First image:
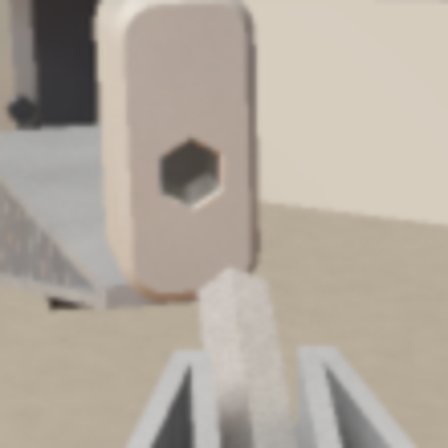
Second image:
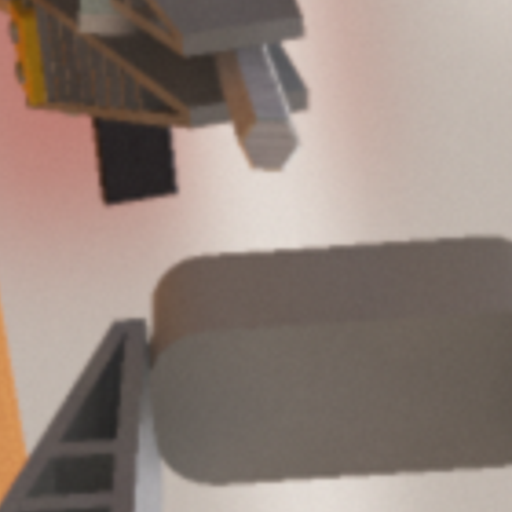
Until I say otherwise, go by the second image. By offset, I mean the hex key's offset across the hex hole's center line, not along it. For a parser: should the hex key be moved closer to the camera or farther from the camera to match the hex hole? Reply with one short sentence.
It should be moved closer to the camera.
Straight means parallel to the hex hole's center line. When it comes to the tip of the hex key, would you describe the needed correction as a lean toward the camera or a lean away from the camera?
Away
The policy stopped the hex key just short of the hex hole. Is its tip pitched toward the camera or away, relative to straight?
Its tip is pitched toward the camera.
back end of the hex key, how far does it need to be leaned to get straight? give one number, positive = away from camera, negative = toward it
-8°
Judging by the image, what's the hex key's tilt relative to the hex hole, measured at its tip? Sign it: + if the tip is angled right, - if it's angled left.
4°
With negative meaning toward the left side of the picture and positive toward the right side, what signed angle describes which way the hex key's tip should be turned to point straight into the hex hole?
-4°
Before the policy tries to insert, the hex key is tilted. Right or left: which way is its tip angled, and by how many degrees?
Right, 4 degrees
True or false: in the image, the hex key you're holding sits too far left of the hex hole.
True
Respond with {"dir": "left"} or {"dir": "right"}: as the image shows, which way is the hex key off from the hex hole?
{"dir": "left"}
